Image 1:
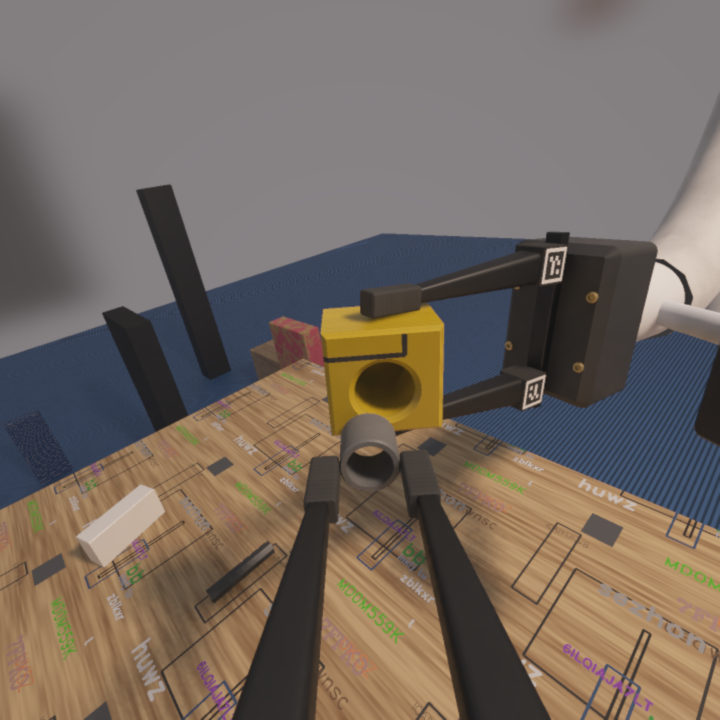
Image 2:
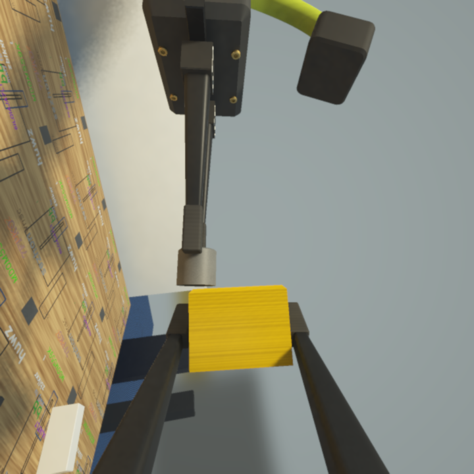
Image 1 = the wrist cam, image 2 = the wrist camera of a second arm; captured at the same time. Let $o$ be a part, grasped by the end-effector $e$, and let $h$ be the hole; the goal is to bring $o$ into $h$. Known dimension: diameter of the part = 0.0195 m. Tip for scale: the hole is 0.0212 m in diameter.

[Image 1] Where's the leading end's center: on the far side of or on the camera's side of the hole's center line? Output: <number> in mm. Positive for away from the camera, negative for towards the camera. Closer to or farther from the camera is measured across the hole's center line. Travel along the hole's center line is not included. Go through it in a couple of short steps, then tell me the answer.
Image 1: leading end at [368, 437], hole at [385, 392]
Image 2: leading end at [196, 285], hole at [229, 287]
Let g be the gap along the axis, d the offset away from image 1's camera, and s the offset to the right in image 1
s ≈ -8.7 mm
In image 1 it looks 14.2 mm out along the axis: 0.47 g + 0.88 d + 0.06 s = 14.2
In image 2 it looks 2.0 mm out along the axis: 1.0 g + 0.01 s = 2.0
Solving: g = 2.1 mm, d = 15.6 mm
So: 15.6
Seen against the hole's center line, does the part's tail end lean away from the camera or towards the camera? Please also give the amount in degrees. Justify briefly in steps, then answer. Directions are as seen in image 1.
If it were straight, the part would be seen about 34° from end-on
It's seen about 31° from end-on
Its tail end leans 34 - 31 = 3° towards the camera, so its leading end points away from the camera
So: towards, 3 degrees
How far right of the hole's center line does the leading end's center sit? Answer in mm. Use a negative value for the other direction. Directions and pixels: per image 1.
-8.7
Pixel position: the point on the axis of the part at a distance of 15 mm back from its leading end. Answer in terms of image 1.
[369, 462]
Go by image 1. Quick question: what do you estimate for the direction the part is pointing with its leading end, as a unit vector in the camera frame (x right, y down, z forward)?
[-0.02, -0.34, 0.94]
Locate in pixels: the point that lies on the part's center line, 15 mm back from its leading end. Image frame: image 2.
[197, 255]
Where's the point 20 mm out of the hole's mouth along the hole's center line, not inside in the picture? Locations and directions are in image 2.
[227, 246]
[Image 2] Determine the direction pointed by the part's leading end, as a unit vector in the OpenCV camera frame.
[0.00, 0.97, -0.23]
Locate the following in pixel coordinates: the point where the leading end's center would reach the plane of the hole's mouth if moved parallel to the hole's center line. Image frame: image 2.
[196, 289]
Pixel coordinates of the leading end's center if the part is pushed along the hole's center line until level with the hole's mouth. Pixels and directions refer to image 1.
[367, 434]
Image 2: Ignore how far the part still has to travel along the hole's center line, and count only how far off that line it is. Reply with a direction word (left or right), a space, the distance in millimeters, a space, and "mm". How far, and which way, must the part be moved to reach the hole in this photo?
right 16.2 mm
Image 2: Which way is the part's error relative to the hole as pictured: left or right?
Left
